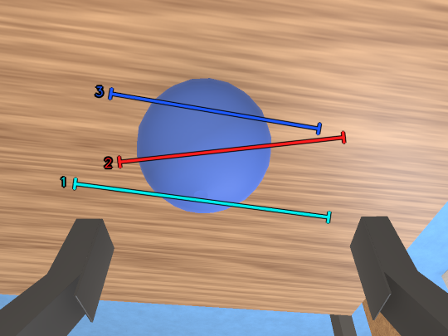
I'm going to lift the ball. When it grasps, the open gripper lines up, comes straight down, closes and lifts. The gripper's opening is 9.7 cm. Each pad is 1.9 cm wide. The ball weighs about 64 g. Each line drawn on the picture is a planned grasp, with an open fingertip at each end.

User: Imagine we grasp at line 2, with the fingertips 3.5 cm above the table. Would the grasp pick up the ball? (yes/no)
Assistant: yes
